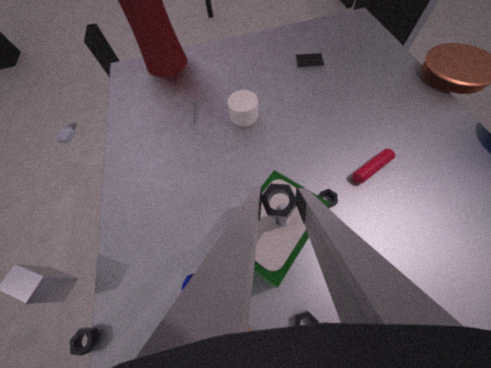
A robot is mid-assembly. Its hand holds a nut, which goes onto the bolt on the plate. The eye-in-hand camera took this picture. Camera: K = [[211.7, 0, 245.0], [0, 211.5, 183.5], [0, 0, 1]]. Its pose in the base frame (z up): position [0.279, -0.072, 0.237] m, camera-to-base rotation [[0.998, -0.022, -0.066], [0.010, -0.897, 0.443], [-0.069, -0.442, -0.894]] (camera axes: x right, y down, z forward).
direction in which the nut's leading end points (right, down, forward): [0.23, 0.28, 0.93]
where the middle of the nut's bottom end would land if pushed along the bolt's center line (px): (278, 211)
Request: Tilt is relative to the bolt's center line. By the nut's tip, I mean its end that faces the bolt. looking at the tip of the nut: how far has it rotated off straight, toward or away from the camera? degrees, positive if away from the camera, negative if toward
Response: +11.8°
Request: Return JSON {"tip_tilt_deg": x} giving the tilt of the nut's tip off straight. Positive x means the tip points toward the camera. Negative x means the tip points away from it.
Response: {"tip_tilt_deg": -11.8}
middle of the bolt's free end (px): (283, 211)
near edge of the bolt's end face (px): (281, 218)
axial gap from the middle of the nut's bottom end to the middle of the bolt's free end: 16.0 mm
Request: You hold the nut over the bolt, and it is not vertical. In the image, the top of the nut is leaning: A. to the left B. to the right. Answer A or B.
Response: A
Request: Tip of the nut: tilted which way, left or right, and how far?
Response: 6.5° to the right
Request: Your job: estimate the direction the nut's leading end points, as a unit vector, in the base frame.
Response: [0.17, 0.16, -0.97]
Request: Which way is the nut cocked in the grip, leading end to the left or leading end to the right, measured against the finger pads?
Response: right
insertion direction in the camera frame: [0.07, 0.44, 0.89]
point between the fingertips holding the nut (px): (278, 194)
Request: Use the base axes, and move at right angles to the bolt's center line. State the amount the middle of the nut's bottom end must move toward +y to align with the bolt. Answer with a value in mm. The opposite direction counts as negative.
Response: -0.2
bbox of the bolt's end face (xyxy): [275, 203, 291, 219]
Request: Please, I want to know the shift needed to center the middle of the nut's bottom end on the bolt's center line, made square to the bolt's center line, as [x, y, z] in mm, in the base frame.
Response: [3.8, -0.2, 0.0]
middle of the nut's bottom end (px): (279, 202)
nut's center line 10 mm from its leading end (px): (278, 199)
